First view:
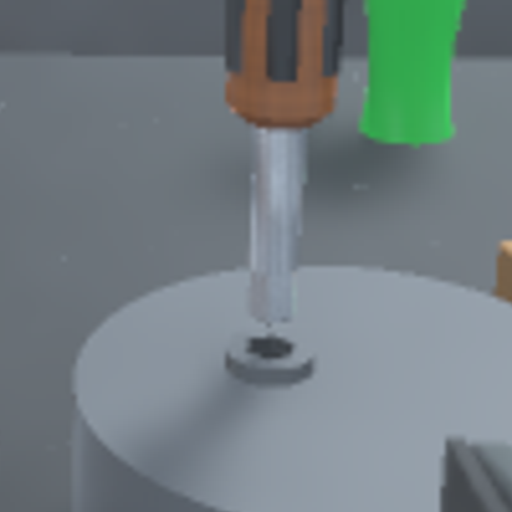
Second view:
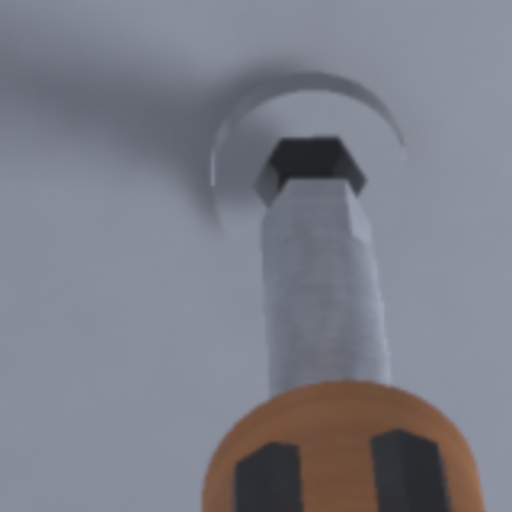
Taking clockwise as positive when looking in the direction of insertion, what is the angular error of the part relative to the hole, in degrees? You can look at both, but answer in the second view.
3°
